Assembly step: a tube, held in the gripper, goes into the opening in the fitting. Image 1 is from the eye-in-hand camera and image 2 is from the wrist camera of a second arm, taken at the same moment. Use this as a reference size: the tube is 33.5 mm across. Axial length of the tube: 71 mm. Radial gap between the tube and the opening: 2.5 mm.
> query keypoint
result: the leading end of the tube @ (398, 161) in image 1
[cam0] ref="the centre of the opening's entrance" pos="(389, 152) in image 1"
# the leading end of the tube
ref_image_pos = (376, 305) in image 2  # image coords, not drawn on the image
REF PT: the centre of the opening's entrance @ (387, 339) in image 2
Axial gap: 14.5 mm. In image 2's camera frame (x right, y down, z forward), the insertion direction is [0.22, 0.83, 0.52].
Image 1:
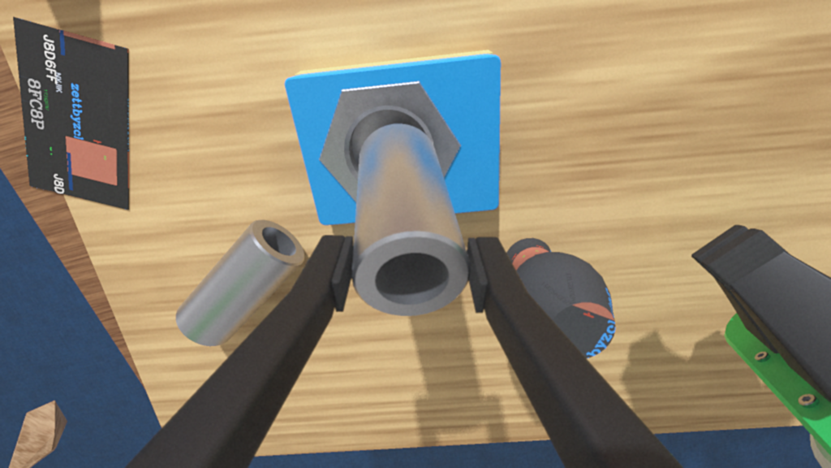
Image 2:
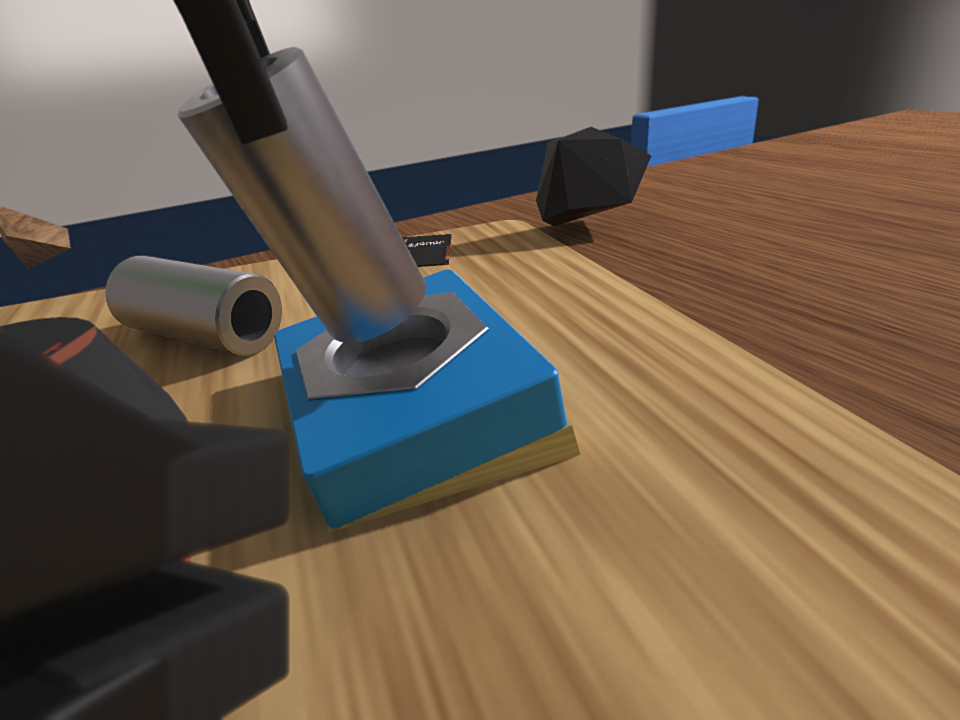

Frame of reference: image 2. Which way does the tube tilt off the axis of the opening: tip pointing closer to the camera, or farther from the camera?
Farther
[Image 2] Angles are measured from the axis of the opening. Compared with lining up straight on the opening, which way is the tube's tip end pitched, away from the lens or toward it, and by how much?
Away from the lens, 5°
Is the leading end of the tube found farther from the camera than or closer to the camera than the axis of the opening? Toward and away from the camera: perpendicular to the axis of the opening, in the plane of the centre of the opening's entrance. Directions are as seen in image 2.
Closer
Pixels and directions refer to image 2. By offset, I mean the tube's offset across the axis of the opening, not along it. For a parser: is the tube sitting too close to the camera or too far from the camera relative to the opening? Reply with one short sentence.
It is too close to the camera.
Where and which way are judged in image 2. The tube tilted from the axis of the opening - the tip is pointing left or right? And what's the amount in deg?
11° right
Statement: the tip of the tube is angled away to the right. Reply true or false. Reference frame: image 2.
true
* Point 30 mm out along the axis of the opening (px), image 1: (384, 173)
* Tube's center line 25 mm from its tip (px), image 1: (401, 192)
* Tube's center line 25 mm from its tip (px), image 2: (335, 238)
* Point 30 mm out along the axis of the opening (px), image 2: (358, 254)
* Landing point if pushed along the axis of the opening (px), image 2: (390, 345)
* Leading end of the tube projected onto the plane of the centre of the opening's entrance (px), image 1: (399, 152)
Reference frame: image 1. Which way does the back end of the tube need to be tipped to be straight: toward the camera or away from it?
The back end needs to be tipped toward the camera.
